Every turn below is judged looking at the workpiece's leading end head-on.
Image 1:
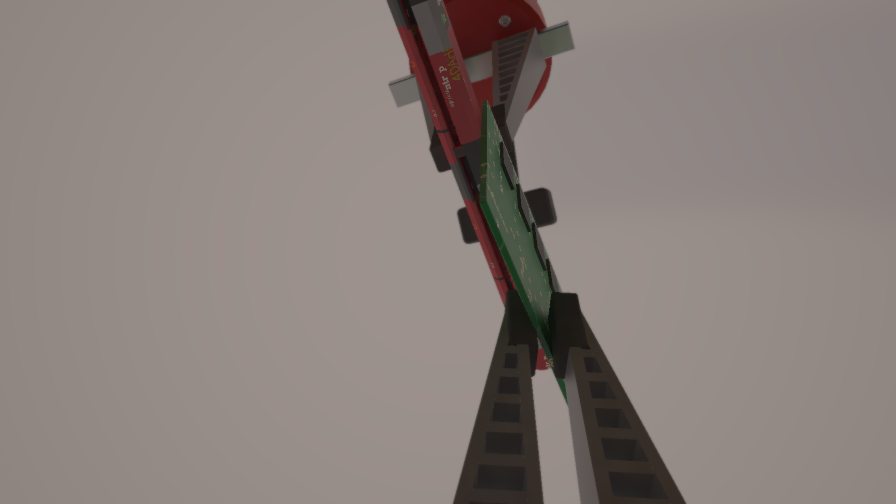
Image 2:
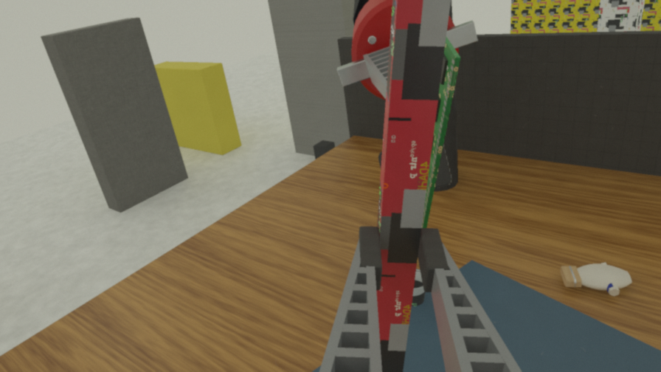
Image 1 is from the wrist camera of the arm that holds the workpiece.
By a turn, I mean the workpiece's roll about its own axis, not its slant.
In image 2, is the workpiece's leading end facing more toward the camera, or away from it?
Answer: toward
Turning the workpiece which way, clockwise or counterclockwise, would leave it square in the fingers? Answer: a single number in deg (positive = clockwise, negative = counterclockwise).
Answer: -24
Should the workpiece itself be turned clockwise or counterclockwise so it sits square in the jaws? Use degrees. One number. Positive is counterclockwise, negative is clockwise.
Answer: 24
